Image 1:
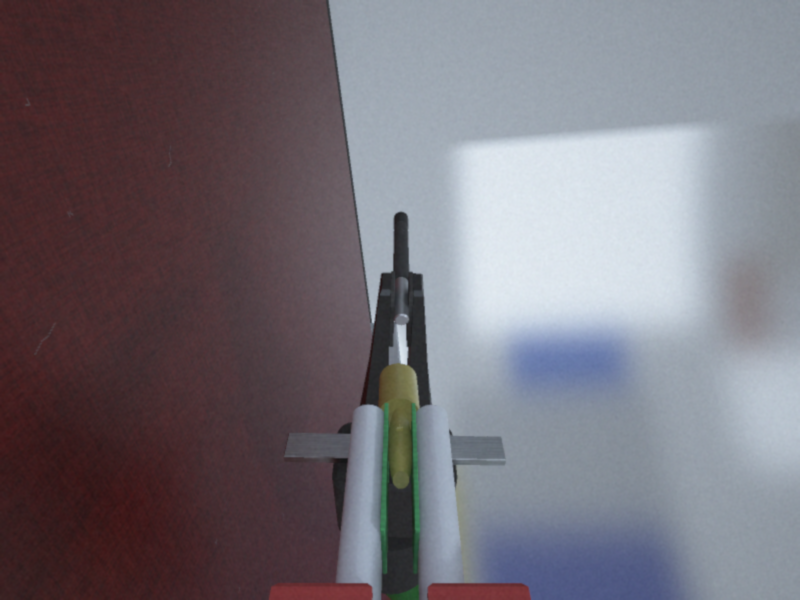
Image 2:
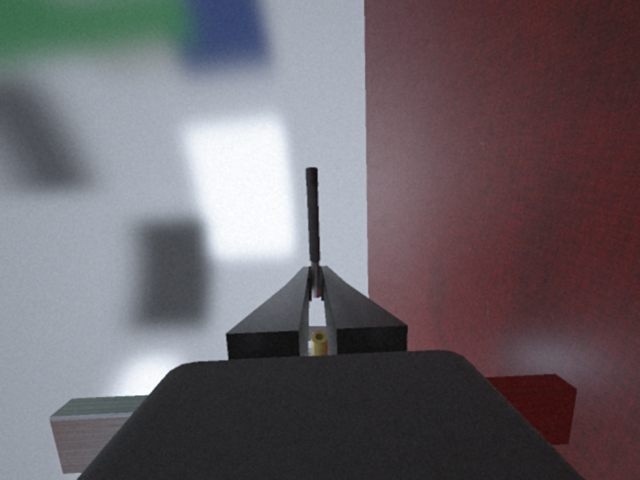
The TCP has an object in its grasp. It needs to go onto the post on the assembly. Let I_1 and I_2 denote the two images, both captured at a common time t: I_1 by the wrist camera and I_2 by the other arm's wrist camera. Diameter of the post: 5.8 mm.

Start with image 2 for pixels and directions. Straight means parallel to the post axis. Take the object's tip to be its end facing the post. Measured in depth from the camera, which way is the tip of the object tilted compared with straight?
Toward the camera
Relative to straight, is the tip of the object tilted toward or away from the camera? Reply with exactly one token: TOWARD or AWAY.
TOWARD
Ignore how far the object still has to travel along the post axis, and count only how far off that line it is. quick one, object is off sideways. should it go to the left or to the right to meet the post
to the left
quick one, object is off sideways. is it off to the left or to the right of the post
to the right
